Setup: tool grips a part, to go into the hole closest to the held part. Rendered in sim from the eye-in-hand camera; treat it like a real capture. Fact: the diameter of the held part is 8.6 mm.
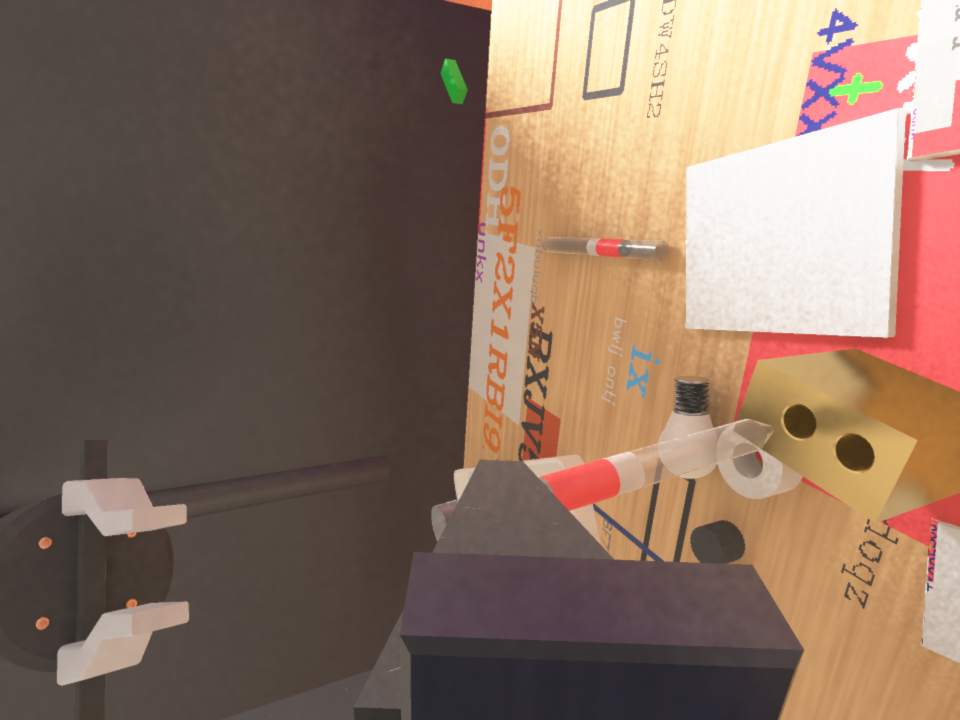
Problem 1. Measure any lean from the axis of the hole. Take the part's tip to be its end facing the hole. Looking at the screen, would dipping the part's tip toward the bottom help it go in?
Yes
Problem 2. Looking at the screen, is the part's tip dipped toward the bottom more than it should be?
No
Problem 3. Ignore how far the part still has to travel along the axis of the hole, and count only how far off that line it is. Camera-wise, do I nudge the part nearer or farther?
nearer
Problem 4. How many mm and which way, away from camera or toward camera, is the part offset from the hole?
3 mm away from the camera.
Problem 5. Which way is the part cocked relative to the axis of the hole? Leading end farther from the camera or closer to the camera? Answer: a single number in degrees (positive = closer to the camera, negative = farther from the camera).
1
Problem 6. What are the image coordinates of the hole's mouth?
[798, 422]
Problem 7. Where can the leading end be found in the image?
[770, 429]
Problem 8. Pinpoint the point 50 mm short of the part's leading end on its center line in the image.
[626, 472]
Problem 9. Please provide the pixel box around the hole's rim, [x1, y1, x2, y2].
[782, 405, 815, 439]
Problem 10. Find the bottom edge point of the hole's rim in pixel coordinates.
[803, 438]
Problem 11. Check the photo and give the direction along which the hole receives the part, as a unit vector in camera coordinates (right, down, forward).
[0.89, -0.08, 0.45]
